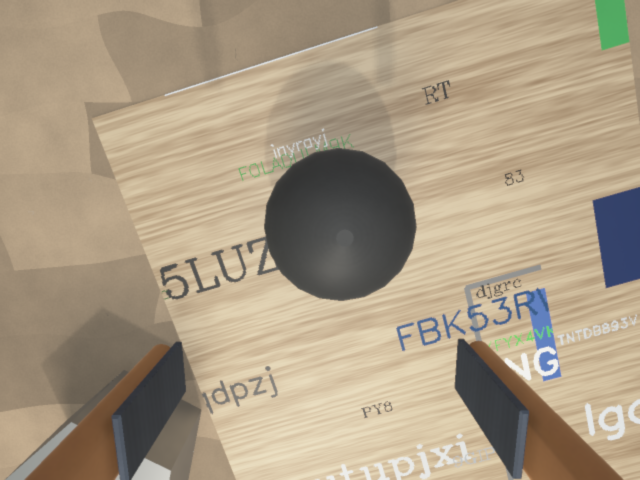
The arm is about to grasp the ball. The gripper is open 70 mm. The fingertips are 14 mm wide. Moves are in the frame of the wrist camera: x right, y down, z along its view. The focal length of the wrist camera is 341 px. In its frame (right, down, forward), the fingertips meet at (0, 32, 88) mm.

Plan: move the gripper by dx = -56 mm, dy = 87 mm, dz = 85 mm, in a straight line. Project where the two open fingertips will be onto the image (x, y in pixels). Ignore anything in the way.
(140, 476) and (278, 474)

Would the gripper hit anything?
Yes.

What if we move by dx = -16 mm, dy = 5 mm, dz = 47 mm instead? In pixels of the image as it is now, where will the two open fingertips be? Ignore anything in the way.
(190, 335) and (367, 333)

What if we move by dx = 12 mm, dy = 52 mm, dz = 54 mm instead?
(265, 442) and (433, 440)
